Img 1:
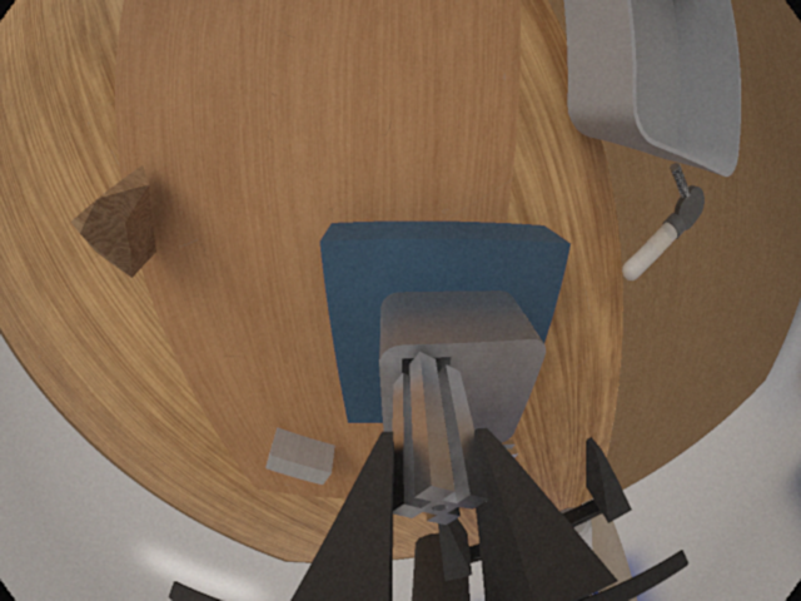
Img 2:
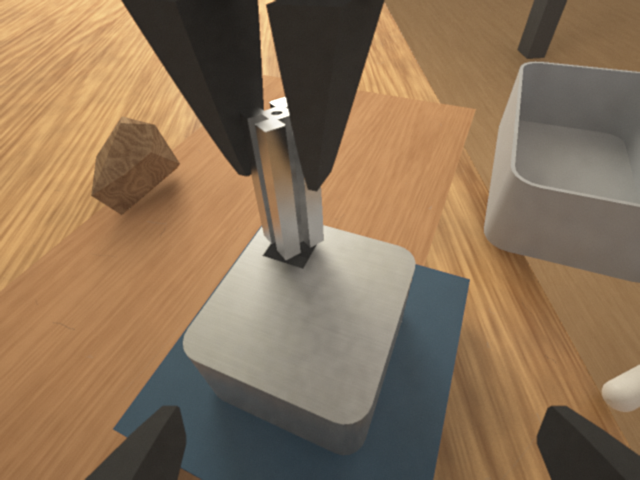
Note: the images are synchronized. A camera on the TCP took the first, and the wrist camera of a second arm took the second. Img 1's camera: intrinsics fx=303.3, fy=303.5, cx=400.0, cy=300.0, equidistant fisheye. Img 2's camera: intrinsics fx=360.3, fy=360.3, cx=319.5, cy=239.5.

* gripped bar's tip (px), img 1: x=426, y=378
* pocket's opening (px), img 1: x=425, y=375
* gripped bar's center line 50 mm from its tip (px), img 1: x=437, y=483
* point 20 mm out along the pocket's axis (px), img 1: x=430, y=411
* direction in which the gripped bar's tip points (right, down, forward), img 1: [0.00, -0.43, 0.90]
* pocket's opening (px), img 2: x=292, y=245
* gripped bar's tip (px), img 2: x=293, y=237
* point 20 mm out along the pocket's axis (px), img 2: x=287, y=214
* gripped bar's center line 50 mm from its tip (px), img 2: x=280, y=136
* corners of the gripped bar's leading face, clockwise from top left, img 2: x=263, y=235, x=300, y=218, x=324, y=240, x=286, y=260
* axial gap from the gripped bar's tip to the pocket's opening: 3.6 mm
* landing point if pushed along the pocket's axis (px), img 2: x=294, y=243
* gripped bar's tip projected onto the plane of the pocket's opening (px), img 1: x=425, y=372

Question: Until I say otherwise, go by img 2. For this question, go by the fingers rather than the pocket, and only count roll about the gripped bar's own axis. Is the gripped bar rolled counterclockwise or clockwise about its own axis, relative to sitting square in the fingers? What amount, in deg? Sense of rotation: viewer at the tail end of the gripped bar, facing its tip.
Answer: clockwise, 32°

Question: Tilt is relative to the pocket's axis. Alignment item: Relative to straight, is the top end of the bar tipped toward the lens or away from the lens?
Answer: The top end is tipped 5° away from the lens.

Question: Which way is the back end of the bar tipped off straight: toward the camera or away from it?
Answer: The back end is tipped away from the camera.

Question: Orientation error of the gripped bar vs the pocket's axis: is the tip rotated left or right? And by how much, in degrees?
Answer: left, 1°

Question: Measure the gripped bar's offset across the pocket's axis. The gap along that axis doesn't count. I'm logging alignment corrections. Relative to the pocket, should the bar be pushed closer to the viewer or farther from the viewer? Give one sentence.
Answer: It should be pushed closer to the viewer.

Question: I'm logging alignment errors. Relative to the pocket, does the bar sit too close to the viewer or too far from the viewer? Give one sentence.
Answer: It sits too far from the viewer.

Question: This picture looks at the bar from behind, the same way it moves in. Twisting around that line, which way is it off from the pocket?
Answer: Clockwise.

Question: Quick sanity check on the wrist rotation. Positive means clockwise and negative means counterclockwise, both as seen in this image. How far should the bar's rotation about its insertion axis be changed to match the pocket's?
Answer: -32°
